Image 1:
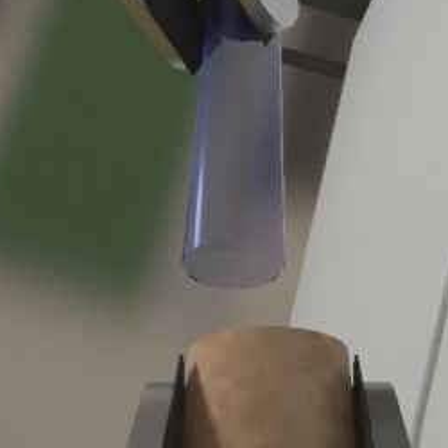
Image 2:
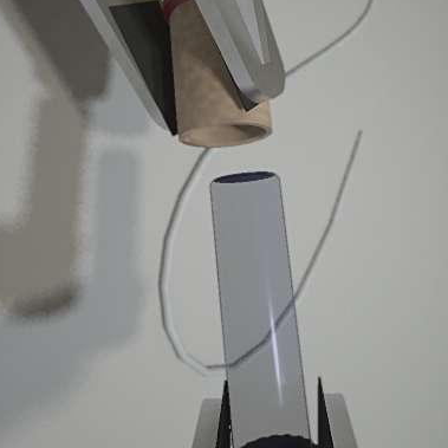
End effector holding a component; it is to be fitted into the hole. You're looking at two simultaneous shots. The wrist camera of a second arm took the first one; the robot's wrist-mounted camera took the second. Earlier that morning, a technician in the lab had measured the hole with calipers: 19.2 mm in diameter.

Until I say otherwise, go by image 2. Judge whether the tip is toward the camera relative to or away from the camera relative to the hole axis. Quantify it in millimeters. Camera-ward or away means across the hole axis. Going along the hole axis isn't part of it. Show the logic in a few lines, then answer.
Image 2: tip at [244, 177], hole at [226, 136]
Image 1: tip at [233, 270], hole at [268, 354]
Let g be the gap along the axis, d the offset away from image 2's camera, and s the offset to the right in image 2
s ≈ 3.4 mm
In image 2 it looks 10.1 mm out along the axis: 0.97 g + 0.25 d = 10.1
In image 1 it looks -5.7 mm across the axis (right is positive): 0.63 d - 0.78 s = -5.7
Solving: g = 11.7 mm, d = -4.8 mm
Answer: 4.8 mm toward
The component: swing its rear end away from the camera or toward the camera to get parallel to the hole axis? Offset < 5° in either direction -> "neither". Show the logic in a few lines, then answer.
If it were straight, the component would be seen about 81° from end-on
It's seen about 81° from end-on
Its rear end leans 81 - 81 = 0°
Answer: neither
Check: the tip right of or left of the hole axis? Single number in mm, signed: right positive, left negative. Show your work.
Tip at [244, 177], hole at [226, 136]
Gap along the axis ≈ 11.7 mm
Pushed straight in, it lands at [239, 130]
Its miss has a component of 13.9 px right
Scale that way ≈ 4.07 px/mm
Offset = 13.9 / 4.07 = 3.4 mm
Answer: 3.4
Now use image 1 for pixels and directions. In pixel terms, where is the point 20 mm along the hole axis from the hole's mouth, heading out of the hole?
[268, 226]
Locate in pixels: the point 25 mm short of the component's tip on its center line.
[238, 139]
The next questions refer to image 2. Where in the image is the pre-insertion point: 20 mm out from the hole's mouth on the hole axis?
[233, 215]
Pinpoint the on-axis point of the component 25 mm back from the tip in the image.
[255, 286]
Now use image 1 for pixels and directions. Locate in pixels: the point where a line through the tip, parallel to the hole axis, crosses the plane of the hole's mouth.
[229, 350]
